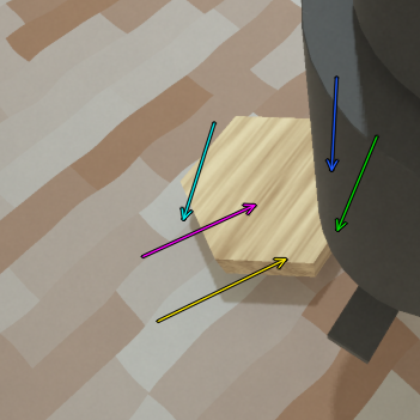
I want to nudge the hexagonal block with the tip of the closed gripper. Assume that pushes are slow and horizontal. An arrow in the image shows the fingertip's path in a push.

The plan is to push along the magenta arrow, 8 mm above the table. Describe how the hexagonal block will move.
It slides along with almost no turn.

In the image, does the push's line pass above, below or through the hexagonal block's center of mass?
Through it

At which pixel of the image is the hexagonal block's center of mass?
[274, 195]

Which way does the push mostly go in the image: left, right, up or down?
right

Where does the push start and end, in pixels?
From [142, 256] to [254, 205]
